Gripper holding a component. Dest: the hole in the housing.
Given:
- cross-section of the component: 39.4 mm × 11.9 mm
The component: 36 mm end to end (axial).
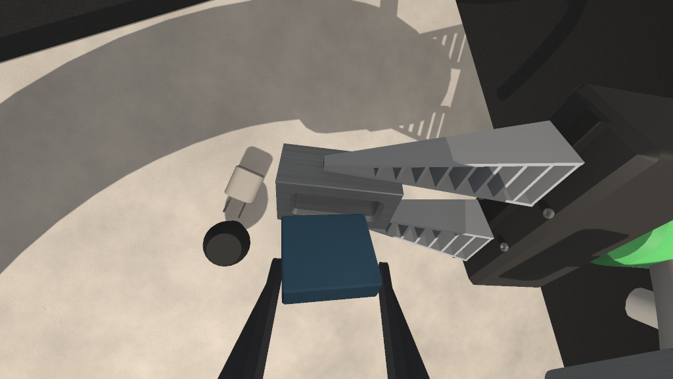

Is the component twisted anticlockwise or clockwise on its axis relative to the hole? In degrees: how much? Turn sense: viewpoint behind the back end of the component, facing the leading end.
0.0 degrees

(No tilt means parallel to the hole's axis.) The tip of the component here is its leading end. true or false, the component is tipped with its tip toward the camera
false

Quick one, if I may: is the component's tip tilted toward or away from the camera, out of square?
Away

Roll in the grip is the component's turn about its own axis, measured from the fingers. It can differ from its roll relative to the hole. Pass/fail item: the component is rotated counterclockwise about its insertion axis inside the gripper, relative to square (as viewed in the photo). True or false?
False

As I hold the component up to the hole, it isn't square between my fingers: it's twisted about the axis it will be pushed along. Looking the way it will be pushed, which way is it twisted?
Clockwise

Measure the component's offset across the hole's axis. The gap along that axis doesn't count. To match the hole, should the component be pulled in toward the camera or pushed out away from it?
Pulled in

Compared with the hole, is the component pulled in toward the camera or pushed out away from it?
Pushed out

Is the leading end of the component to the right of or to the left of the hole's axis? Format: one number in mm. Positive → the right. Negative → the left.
-6.1

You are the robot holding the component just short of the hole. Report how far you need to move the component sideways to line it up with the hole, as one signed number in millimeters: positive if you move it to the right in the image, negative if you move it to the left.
+6.1 mm

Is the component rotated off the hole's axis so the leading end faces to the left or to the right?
Left
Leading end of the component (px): [323, 221]
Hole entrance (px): [336, 208]
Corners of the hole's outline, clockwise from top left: [294, 195], [381, 204], [374, 219], [293, 212]
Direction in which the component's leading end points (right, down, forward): [-0.14, -0.72, 0.68]
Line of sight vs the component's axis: 53.3 degrees
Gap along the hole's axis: 5.8 mm
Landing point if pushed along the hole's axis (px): [323, 211]
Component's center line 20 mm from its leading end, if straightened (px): [320, 260]
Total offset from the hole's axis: 6.9 mm
